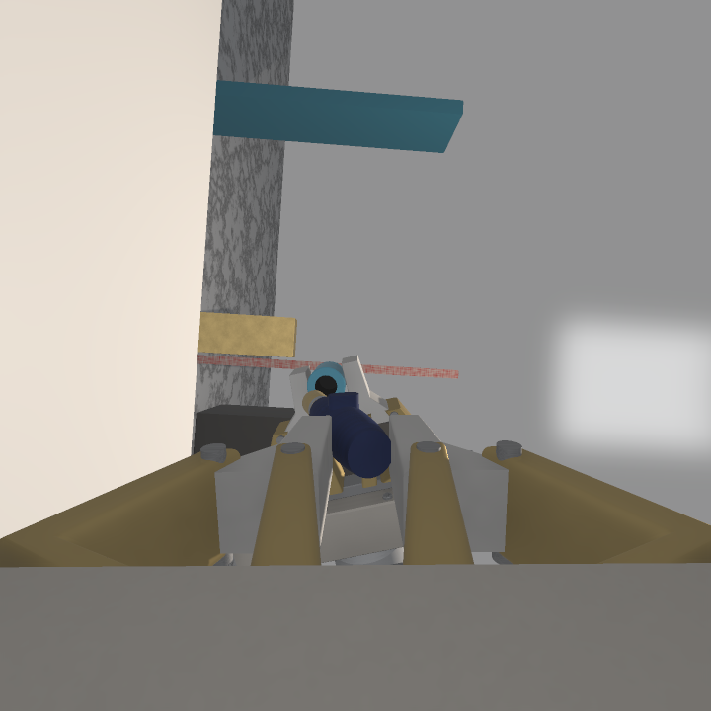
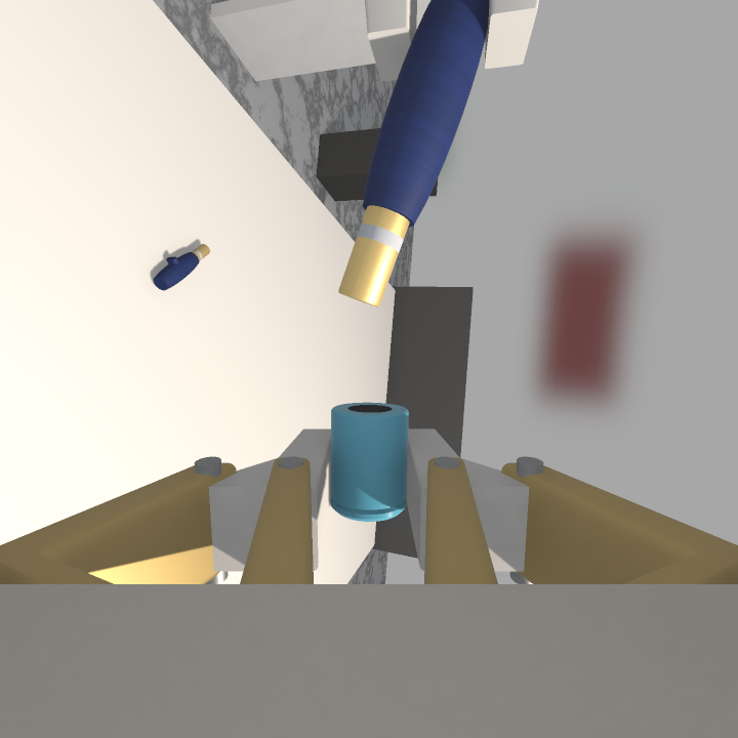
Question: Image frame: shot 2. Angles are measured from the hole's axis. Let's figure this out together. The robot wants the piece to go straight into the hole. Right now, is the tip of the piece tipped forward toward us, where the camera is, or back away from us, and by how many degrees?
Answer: Back away from us, 4 degrees.
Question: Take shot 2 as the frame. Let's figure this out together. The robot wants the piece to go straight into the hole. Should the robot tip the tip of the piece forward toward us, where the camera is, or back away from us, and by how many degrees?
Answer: Forward toward us, 4 degrees.
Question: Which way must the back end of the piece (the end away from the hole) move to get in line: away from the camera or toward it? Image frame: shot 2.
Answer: Away from the camera
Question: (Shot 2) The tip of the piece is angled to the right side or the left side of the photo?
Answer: It is angled to the left side.
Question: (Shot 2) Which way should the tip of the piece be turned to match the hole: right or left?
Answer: Right
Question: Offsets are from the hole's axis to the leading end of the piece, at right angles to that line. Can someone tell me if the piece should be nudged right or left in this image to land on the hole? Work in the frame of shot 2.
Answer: It should be nudged right.
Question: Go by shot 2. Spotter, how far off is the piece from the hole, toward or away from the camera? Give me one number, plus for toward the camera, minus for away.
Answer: +1.1 mm
